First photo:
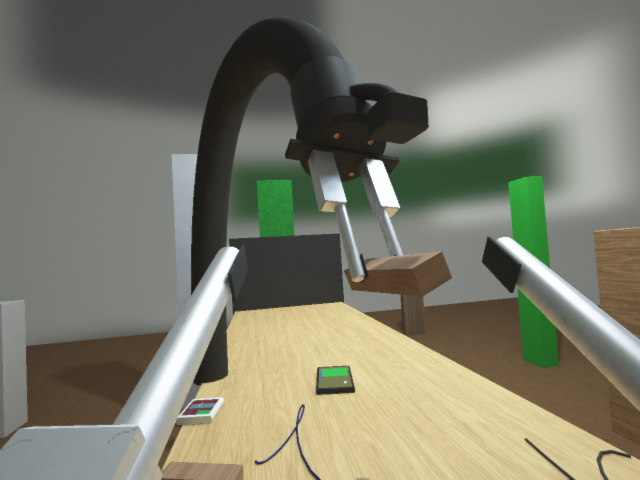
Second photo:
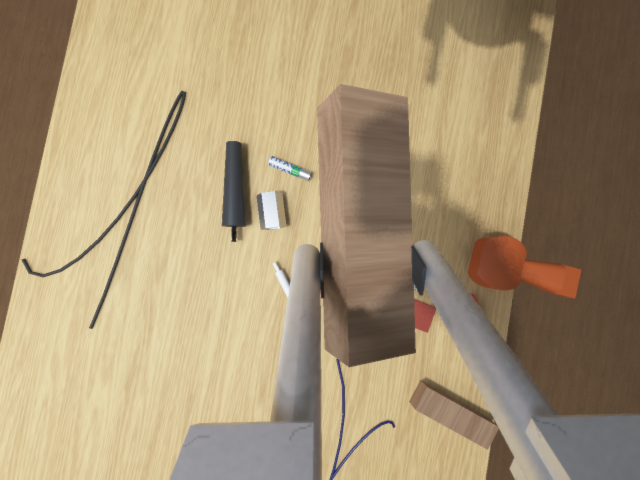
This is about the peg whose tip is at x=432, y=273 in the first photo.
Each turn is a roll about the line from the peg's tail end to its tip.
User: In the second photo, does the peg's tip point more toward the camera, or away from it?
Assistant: Away

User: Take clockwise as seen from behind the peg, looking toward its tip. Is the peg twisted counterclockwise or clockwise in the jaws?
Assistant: Clockwise
